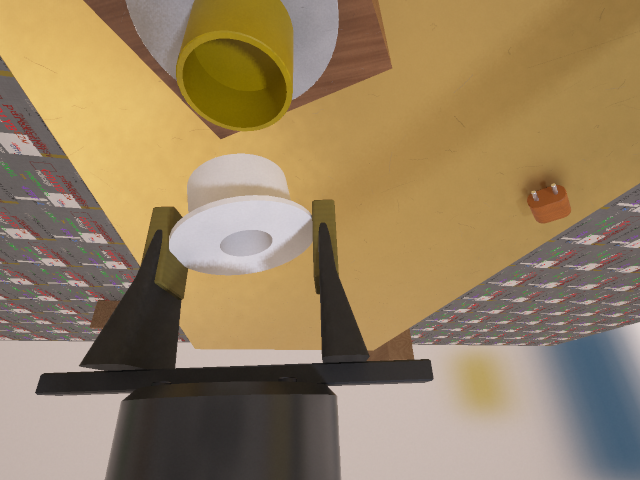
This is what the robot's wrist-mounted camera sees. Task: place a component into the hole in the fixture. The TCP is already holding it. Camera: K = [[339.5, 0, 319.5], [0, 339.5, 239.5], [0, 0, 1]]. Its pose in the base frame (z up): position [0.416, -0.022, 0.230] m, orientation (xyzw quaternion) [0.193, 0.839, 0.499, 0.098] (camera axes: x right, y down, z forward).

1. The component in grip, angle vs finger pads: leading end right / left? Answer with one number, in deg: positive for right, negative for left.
-12
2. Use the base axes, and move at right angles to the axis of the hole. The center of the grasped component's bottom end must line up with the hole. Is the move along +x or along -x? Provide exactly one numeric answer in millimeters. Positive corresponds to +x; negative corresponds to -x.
-10.5
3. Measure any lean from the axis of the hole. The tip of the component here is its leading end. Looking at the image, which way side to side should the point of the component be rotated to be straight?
Right
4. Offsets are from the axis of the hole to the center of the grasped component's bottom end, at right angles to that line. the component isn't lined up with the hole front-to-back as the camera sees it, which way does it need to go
forward, toward the camera
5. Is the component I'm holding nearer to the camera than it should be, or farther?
It's farther than it should be.
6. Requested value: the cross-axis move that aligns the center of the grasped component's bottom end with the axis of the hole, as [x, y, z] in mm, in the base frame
[-10.5, -19.8, 0.0]
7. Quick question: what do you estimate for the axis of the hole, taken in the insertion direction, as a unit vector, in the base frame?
[0.00, 0.00, -1.00]
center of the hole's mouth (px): (236, 88)
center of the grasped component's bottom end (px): (238, 188)
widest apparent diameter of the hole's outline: 108 px
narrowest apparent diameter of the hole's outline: 84 px
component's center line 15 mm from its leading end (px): (243, 219)
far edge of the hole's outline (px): (232, 126)
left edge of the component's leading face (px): (187, 188)
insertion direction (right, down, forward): [-0.03, -0.88, 0.48]
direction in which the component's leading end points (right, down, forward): [-0.23, -0.85, 0.47]
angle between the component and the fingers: 12 deg
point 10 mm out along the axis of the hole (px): (233, 106)
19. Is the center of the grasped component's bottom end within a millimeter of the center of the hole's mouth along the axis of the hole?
no
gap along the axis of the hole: 30.5 mm
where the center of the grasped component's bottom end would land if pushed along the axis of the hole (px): (244, 133)
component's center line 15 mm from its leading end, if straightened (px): (235, 220)
